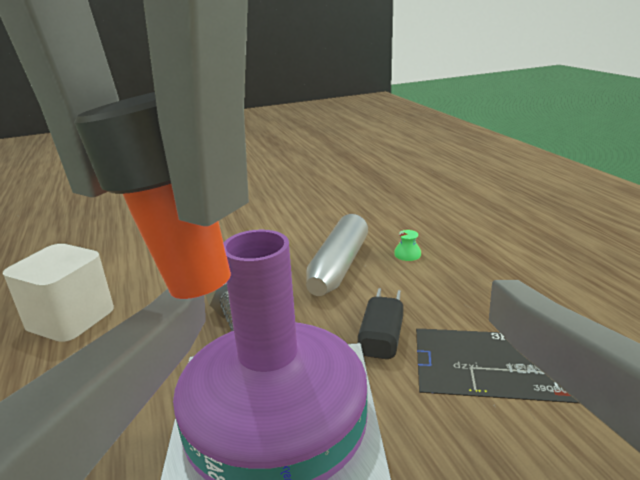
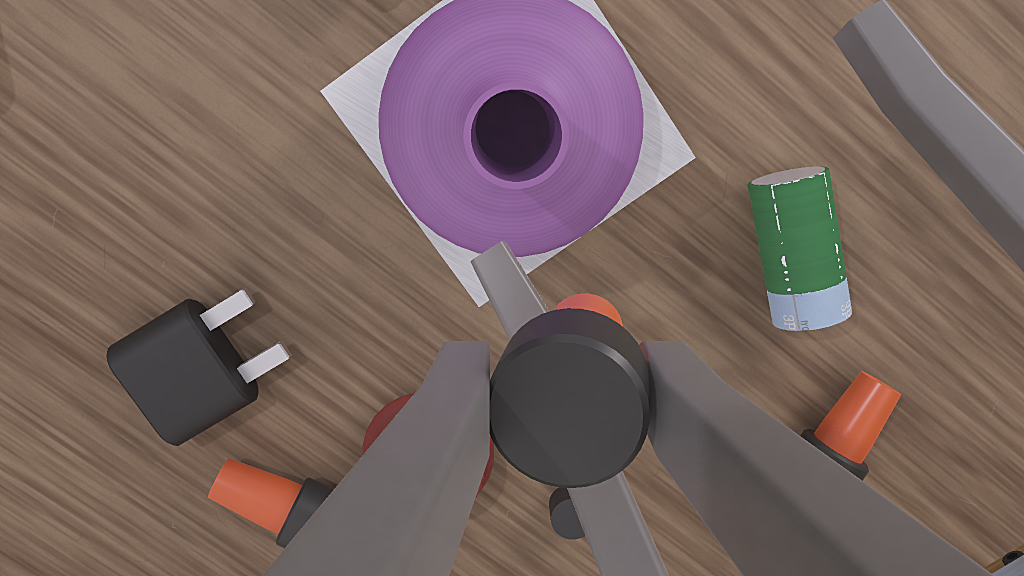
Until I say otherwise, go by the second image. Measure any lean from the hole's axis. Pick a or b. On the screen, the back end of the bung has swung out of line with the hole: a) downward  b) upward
a

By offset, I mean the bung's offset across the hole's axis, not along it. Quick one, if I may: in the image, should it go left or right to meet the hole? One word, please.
left

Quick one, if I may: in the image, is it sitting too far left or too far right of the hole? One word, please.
right

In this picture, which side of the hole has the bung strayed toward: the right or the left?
It has strayed toward the right.

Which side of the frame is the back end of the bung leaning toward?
Left

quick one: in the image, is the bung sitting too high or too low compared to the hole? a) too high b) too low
b
